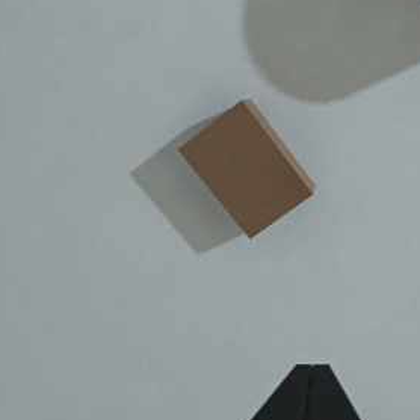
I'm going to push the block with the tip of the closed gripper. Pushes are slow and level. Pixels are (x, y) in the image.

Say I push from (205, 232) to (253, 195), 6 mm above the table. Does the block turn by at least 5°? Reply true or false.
true
